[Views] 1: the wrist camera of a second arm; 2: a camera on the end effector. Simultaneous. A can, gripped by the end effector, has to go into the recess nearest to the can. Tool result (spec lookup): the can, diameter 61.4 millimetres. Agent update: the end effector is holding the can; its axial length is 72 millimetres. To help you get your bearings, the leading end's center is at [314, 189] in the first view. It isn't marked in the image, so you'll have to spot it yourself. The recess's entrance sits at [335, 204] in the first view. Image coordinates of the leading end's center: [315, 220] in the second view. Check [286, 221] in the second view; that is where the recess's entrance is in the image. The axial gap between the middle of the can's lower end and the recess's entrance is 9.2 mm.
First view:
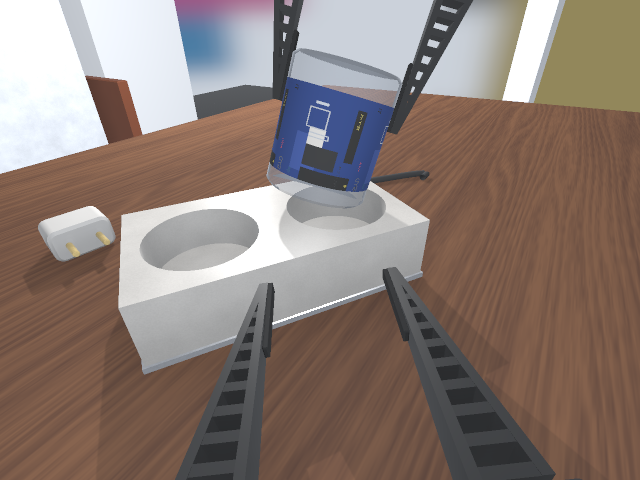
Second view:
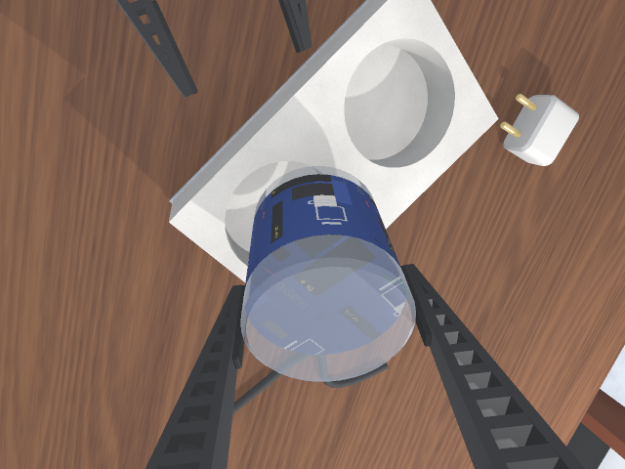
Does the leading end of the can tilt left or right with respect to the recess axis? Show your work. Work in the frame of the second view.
Leading end at [315, 220]
50 mm back along its center line: [324, 288]
If it were straight, that would be at [353, 260]
The difference has a component of 26.4 px left
At about 2.43 px/mm, that's 26.4 / 2.43 = 10.9 mm
Its rear end leans asin(10.9 / 50) = 13° that way, so its leading end points right
Answer: Right

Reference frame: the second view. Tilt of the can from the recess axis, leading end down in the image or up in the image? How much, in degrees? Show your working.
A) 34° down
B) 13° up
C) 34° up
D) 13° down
Leading end at [315, 220]
50 mm back along its center line: [324, 288]
If it were straight, that would be at [353, 260]
The difference has a component of 26.6 px down in the image
At about 2.3 px/mm, that's 26.6 / 2.3 = 11.6 mm
Its rear end leans asin(11.6 / 50) = 13° that way, so its leading end points up in the image
Answer: B

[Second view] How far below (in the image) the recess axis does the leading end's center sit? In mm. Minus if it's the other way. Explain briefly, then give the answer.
Leading end at [315, 220], recess at [286, 221]
Gap along the axis ≈ 9.2 mm
Pushed straight in, it lands at [310, 215]
Its miss has a component of 4.0 px up in the image
Scale that way ≈ 1.82 px/mm
Offset = 4.0 / 1.82 = 2.2 mm
Answer: -2.2
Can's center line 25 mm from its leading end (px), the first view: [325, 150]
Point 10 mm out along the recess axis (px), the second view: [290, 227]
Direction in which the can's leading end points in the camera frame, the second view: [-0.05, -0.56, 0.83]
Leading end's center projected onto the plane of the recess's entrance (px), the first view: [314, 203]

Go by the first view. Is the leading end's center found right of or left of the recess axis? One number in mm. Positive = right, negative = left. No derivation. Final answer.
-13.3

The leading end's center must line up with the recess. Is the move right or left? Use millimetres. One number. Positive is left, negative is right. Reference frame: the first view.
-13.3
